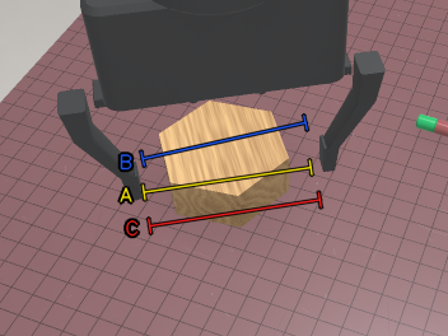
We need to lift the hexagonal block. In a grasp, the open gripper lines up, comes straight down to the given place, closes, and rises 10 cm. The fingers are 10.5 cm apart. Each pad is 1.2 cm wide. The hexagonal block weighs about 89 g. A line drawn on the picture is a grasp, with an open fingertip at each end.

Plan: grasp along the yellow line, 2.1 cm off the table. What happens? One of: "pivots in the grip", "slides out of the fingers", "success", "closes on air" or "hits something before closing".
success
